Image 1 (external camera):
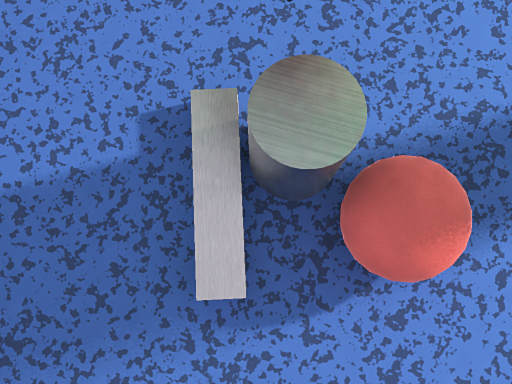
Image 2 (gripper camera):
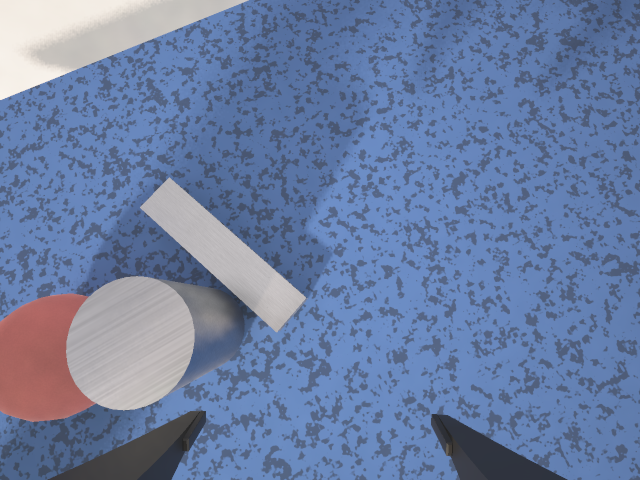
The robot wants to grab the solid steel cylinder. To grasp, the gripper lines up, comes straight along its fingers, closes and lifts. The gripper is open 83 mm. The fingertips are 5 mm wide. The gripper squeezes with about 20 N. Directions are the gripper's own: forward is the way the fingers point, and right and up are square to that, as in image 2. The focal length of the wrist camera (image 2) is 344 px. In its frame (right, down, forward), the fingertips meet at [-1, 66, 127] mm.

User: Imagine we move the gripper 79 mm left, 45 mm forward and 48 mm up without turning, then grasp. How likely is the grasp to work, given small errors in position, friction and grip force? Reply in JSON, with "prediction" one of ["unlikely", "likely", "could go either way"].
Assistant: {"prediction": "unlikely"}

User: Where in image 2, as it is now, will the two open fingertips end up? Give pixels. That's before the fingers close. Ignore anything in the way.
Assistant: [79, 269] and [245, 270]

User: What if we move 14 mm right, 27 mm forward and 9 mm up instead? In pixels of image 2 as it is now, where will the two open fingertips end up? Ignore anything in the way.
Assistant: [258, 361] and [445, 363]

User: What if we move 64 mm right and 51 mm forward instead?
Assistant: [364, 360] and [527, 361]
